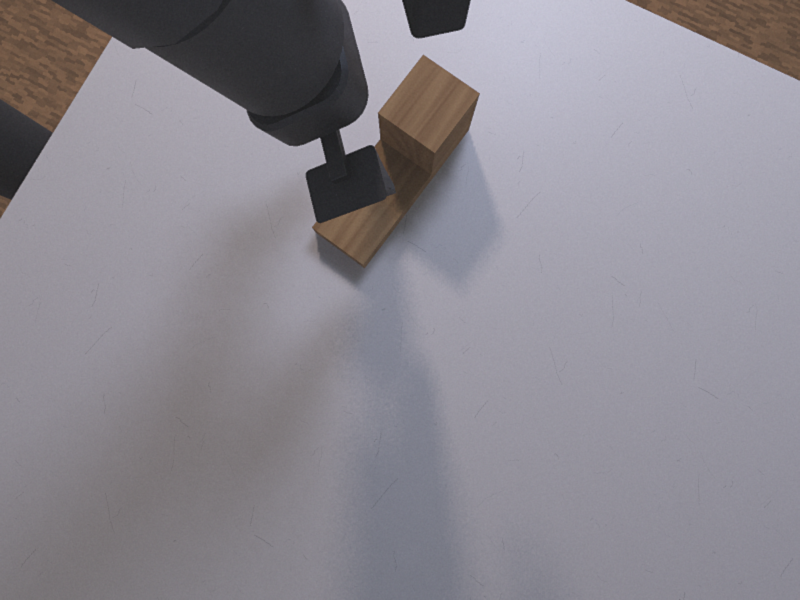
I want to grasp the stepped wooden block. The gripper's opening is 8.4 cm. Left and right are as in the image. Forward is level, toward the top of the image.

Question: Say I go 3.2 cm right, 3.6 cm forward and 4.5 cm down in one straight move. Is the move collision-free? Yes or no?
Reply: No
